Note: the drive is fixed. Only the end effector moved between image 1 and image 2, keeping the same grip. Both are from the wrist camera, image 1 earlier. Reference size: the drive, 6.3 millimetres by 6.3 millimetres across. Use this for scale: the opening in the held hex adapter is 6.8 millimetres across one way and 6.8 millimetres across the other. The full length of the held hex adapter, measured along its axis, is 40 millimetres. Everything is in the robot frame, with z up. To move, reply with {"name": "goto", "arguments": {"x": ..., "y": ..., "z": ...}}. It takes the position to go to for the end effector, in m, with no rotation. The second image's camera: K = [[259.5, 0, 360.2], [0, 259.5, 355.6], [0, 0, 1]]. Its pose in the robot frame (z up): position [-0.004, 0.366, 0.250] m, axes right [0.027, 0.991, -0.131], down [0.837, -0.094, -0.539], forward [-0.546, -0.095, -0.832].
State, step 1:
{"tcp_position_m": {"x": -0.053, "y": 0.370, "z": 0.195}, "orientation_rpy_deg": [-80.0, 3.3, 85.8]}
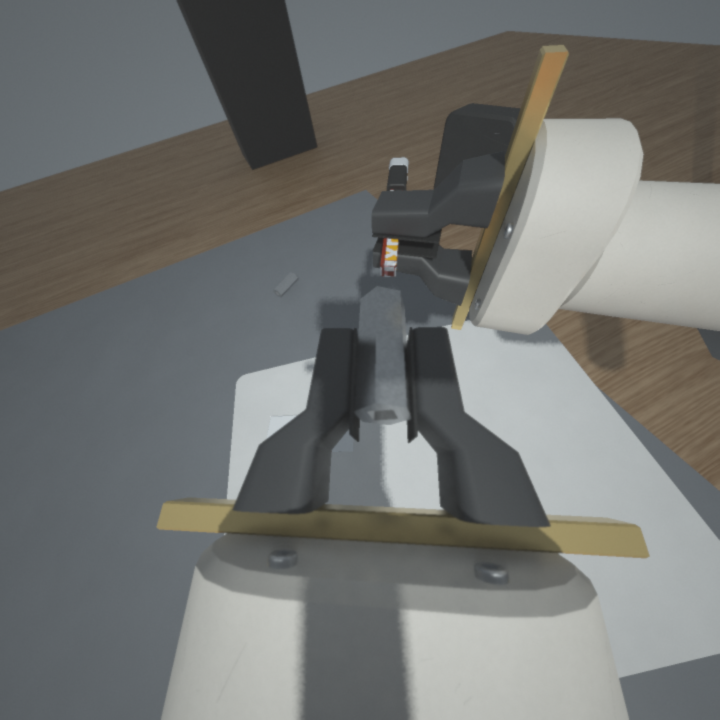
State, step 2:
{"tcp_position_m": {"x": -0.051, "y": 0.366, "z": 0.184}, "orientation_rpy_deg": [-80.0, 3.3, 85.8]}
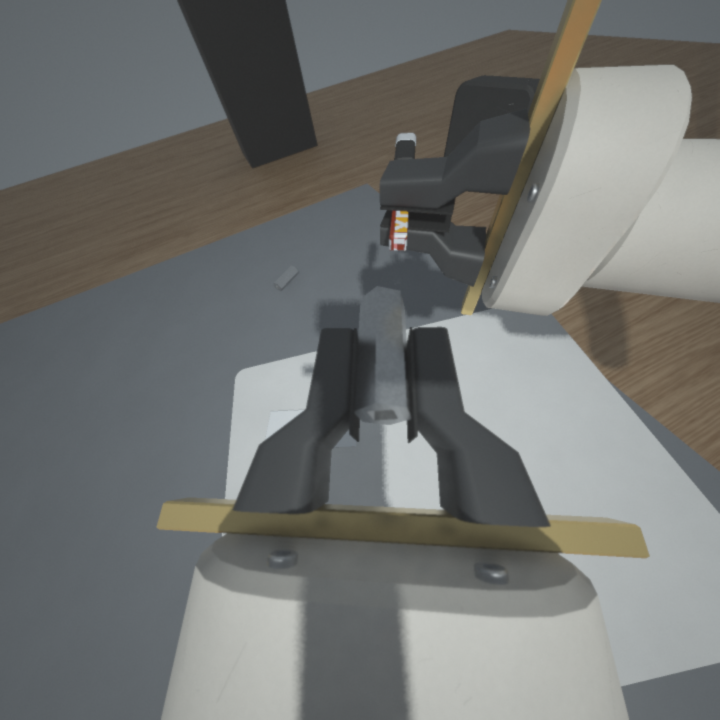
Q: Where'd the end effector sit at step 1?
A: {"x": -0.053, "y": 0.370, "z": 0.195}

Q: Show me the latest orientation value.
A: [-80.0, 3.3, 85.8]

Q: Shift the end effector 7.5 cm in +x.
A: {"name": "goto", "arguments": {"x": 0.024, "y": 0.366, "z": 0.184}}
